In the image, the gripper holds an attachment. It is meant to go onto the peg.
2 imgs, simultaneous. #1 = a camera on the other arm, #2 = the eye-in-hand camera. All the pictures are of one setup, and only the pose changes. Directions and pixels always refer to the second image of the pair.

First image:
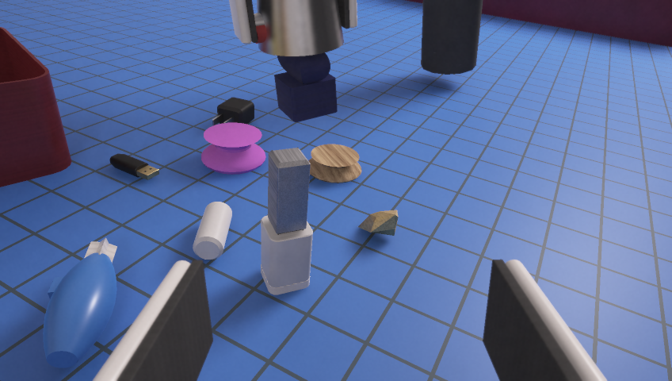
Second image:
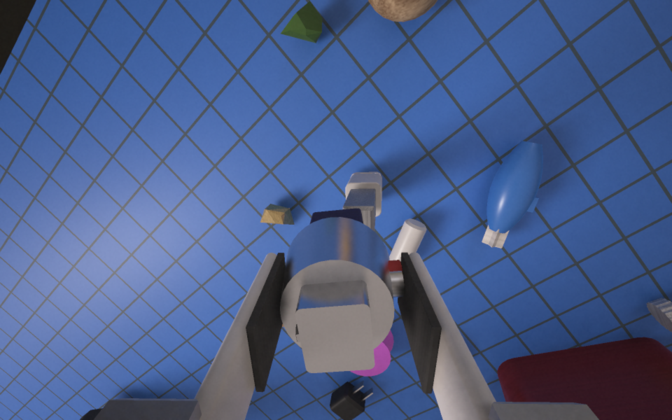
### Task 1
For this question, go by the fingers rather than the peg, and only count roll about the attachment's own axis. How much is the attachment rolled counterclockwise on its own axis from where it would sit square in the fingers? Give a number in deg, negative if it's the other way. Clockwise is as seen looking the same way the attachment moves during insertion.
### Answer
+5.6
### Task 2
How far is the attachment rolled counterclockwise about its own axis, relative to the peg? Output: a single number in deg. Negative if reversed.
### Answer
+3.0
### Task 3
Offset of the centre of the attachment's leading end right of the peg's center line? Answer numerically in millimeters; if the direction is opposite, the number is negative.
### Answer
-8.1
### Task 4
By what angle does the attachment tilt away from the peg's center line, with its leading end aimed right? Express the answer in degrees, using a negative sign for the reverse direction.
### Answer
-8.2
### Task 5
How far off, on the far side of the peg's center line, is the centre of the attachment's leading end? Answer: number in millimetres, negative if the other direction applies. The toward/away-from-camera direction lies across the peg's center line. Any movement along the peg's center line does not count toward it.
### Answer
-2.3
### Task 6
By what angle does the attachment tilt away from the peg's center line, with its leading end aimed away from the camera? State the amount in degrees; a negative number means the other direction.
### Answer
-0.2
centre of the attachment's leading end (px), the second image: (338, 232)

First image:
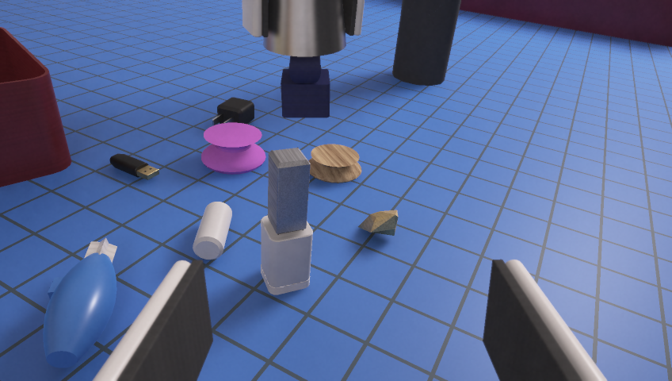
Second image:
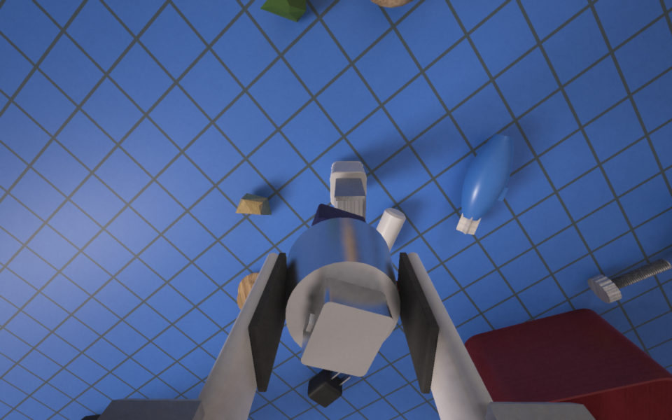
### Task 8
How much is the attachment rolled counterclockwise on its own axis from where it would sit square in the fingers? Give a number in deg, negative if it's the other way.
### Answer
-20.6
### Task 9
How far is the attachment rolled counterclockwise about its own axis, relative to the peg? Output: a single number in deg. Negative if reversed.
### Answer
-20.6
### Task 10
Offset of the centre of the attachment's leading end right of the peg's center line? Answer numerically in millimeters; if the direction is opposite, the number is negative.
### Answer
-8.1
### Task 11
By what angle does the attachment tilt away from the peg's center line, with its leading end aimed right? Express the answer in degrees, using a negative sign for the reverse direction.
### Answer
-3.9
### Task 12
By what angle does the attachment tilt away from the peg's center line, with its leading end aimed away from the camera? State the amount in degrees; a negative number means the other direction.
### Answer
-0.9
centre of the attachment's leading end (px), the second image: (334, 231)

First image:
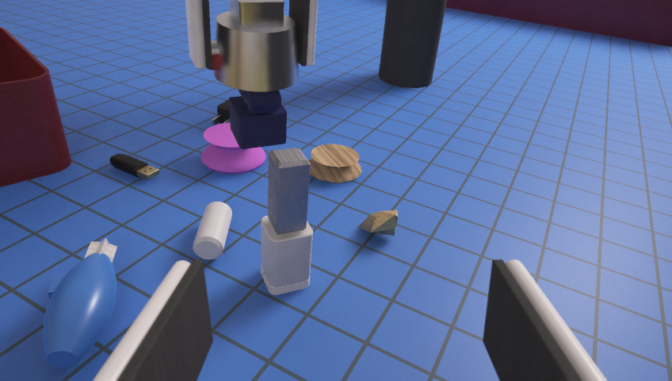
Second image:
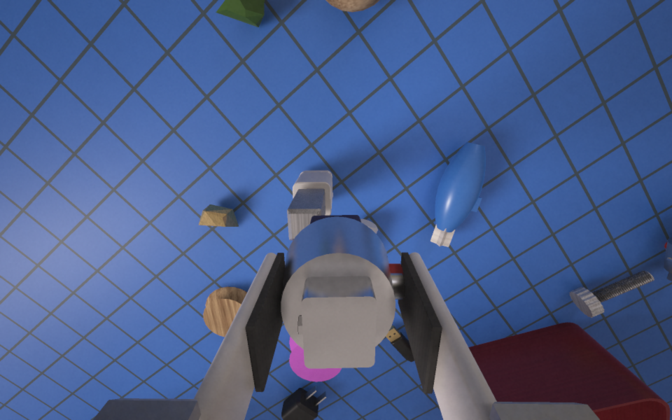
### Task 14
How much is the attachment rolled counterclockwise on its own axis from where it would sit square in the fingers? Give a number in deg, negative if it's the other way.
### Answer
+0.1
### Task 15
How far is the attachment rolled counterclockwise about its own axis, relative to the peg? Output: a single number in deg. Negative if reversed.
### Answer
0.0
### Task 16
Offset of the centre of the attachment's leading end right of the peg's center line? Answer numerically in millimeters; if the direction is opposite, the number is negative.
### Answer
+16.3
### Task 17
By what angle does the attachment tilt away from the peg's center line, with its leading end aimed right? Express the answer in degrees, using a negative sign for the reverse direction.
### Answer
-0.7
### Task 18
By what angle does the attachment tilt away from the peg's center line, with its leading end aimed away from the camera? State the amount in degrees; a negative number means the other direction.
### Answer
+2.9
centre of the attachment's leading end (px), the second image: (335, 237)

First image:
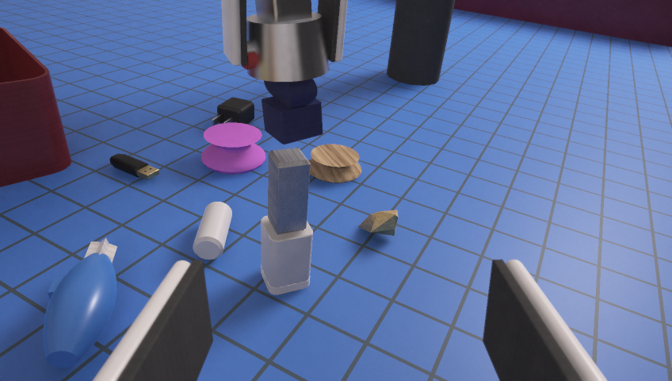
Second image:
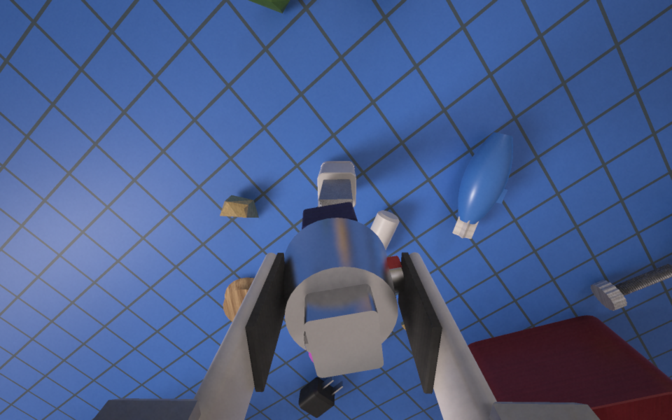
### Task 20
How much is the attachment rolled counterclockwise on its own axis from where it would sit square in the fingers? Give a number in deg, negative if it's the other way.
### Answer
+7.6
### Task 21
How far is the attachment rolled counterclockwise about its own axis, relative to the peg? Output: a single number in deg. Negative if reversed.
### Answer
+7.8
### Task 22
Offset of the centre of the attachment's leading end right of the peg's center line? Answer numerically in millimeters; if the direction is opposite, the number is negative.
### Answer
-1.9
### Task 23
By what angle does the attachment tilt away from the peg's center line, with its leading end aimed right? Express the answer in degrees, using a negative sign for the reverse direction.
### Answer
-5.7
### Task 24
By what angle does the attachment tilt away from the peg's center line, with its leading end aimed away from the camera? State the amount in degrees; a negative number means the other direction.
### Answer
-3.9
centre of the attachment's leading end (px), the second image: (331, 227)

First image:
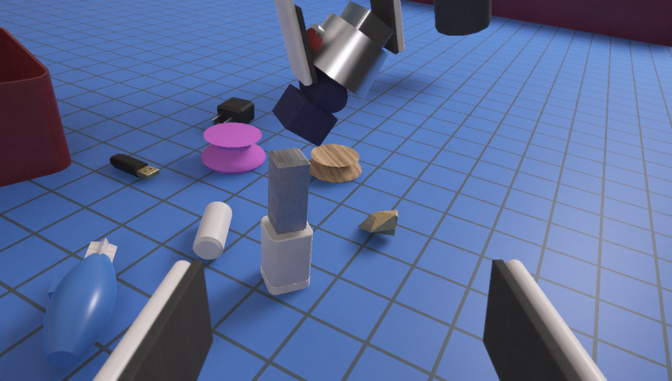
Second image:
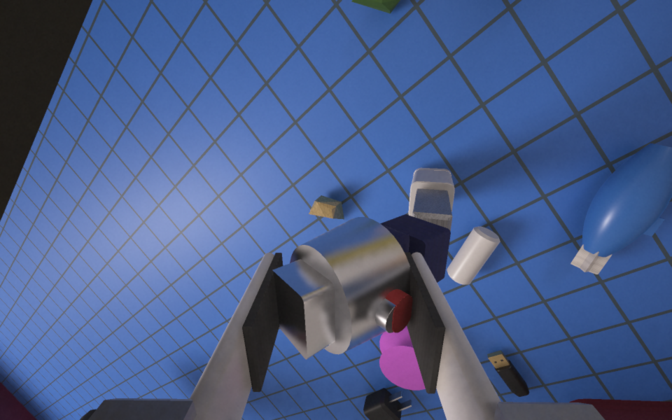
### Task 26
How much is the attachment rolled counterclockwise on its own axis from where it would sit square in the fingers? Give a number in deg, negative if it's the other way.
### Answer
0.0
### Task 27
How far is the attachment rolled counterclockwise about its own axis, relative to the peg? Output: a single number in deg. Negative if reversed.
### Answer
-0.2
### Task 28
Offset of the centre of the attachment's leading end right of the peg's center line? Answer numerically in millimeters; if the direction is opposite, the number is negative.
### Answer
-2.7
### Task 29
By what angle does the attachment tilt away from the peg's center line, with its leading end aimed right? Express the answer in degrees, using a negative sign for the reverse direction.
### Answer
+33.4
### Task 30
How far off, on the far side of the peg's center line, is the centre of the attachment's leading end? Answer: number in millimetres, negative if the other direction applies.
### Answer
-0.3
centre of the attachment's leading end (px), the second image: (423, 245)
